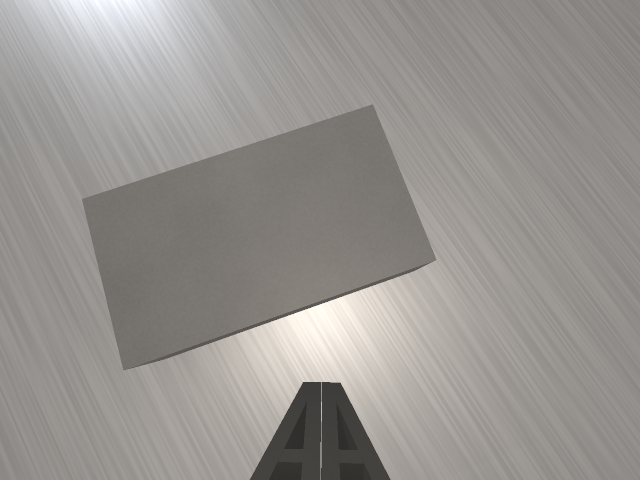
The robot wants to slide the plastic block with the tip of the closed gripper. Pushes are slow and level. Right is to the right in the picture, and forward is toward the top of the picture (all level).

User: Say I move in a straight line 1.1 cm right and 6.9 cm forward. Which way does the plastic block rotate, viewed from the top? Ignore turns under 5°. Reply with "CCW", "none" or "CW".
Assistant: CCW

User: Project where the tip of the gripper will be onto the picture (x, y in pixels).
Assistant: (356, 160)

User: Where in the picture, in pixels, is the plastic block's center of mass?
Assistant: (263, 238)

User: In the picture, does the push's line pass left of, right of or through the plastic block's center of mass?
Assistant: Right of it
